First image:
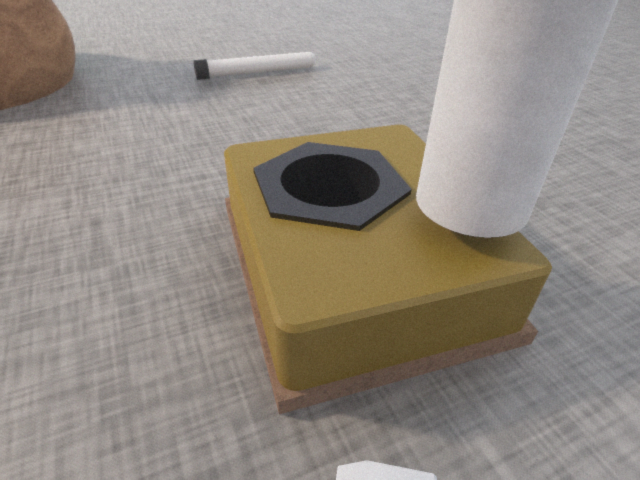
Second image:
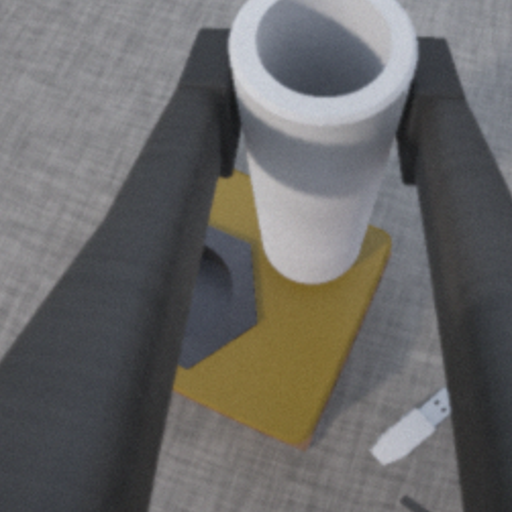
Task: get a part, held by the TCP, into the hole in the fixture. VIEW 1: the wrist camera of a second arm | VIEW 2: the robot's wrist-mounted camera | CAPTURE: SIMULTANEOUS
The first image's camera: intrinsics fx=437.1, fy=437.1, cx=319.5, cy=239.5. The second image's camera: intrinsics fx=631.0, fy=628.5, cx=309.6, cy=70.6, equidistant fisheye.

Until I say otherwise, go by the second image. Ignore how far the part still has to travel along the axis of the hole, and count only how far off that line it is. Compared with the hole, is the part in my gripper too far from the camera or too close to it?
It's too far from the camera.

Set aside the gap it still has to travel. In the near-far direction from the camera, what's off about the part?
It's too far from the camera.

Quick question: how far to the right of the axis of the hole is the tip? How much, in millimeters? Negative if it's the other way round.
43.5

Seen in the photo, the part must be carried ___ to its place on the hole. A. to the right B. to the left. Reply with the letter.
B
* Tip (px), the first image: [471, 202]
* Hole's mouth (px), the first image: [330, 178]
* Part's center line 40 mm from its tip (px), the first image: [515, 54]
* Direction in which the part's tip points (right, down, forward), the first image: [-0.02, 0.77, 0.64]
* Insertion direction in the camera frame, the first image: [-0.02, 0.77, 0.64]
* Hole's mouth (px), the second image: [182, 288]
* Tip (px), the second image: [312, 235]
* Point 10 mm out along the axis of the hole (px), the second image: [176, 280]
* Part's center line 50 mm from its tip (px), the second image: [316, 173]
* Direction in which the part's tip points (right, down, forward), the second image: [-0.02, 0.54, 0.84]
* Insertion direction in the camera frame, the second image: [-0.02, 0.54, 0.84]
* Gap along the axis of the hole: 4.7 mm
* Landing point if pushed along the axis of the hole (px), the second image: [311, 240]
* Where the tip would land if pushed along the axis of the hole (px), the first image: [467, 216]
